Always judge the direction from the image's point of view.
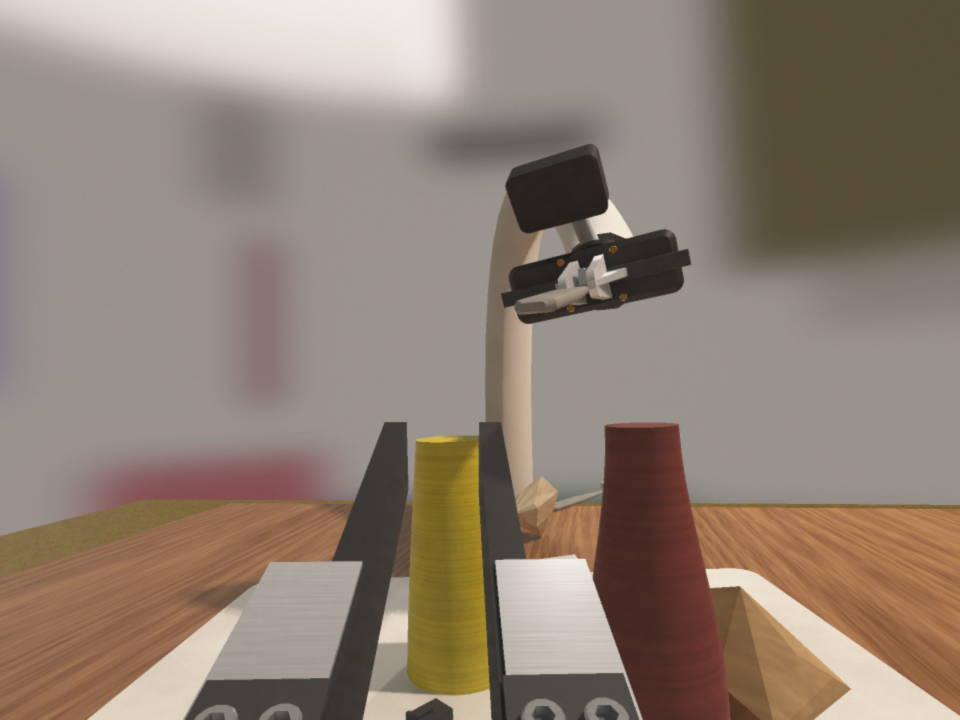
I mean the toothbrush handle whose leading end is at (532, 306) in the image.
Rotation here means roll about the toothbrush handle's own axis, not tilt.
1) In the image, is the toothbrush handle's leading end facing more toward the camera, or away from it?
Toward

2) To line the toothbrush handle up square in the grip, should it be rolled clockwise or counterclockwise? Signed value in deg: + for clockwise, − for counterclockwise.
-7
